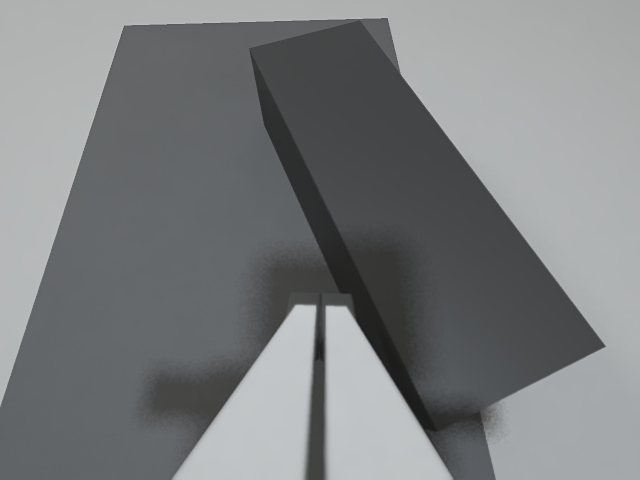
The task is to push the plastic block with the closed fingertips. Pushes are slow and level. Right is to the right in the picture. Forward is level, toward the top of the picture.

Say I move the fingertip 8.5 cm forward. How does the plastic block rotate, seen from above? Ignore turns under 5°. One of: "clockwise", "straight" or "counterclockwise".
clockwise
